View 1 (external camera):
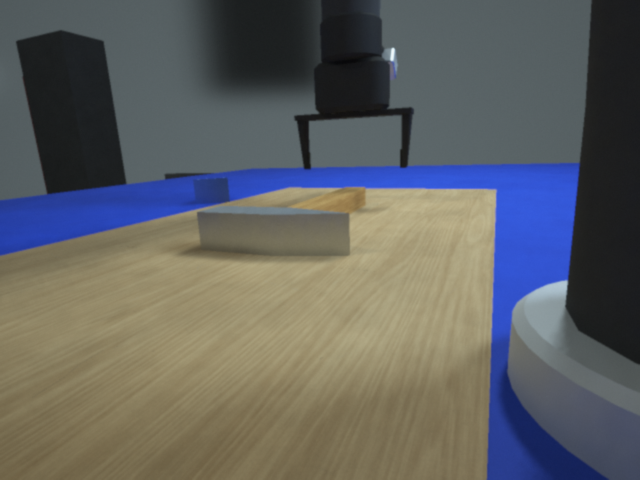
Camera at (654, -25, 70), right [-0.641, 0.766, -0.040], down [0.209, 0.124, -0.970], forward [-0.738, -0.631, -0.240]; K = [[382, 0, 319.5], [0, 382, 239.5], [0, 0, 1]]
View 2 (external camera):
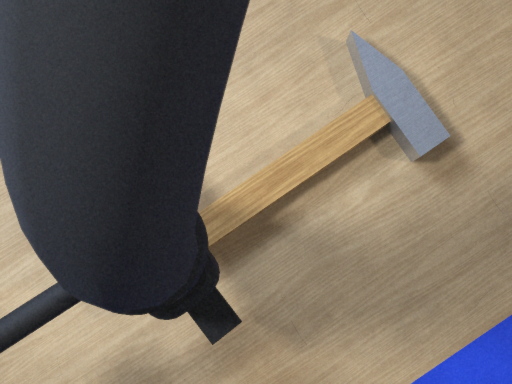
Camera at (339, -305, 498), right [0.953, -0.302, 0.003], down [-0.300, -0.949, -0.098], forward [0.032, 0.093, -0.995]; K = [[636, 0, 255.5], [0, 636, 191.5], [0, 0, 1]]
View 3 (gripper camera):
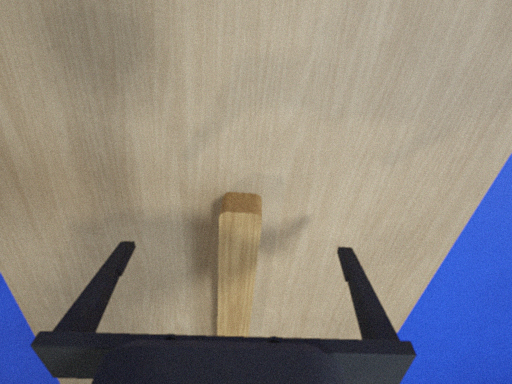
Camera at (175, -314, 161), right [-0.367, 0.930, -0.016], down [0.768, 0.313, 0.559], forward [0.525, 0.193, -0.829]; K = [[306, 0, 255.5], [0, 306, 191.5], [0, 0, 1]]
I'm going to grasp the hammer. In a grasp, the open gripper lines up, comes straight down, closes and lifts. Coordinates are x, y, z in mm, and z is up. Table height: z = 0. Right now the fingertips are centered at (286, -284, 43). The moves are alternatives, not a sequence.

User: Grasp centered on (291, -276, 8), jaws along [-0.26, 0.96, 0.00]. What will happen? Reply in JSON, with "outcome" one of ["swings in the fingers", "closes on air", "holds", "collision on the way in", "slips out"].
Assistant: {"outcome": "swings in the fingers"}

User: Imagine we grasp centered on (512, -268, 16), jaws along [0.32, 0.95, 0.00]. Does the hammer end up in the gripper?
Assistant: No

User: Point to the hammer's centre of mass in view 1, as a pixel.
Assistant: (270, 227)

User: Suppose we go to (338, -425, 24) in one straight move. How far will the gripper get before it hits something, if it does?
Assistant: About 138 mm

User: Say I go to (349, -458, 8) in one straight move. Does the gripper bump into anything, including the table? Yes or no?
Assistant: Yes
